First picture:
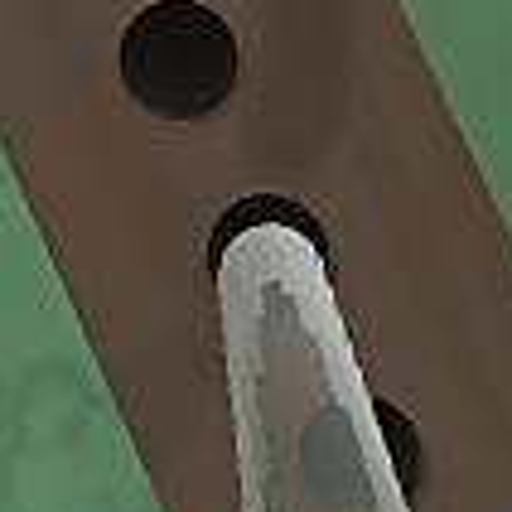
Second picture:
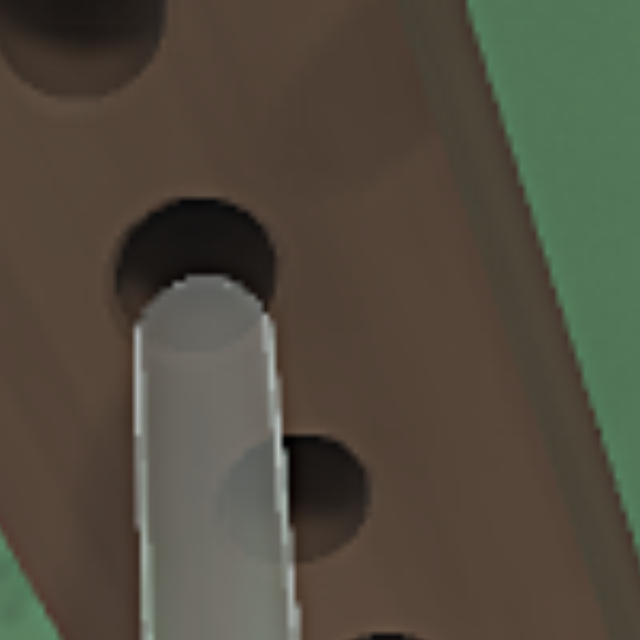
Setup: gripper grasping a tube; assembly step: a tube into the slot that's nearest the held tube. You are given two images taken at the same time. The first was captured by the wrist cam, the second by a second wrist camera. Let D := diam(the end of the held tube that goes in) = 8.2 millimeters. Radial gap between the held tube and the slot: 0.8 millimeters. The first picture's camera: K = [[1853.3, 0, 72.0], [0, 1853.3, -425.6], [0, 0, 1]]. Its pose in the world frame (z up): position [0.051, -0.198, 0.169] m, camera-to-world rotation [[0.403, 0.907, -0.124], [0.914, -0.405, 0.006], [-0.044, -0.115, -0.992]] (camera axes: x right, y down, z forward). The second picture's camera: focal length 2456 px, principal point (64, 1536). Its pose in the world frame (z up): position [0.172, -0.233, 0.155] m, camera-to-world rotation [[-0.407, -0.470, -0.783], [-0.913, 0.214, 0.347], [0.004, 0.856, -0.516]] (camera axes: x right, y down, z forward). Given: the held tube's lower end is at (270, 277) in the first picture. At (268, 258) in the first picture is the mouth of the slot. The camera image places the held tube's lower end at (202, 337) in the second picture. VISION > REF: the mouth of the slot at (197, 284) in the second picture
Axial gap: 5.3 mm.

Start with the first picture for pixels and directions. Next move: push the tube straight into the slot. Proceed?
Yes. It's lined up and straight, so guide it straight in.
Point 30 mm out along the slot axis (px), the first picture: (297, 376)
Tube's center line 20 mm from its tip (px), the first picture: (288, 355)
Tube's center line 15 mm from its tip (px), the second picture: (212, 500)
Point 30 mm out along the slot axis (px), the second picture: (215, 616)
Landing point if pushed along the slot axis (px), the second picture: (199, 283)
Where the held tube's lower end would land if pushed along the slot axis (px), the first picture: (266, 259)
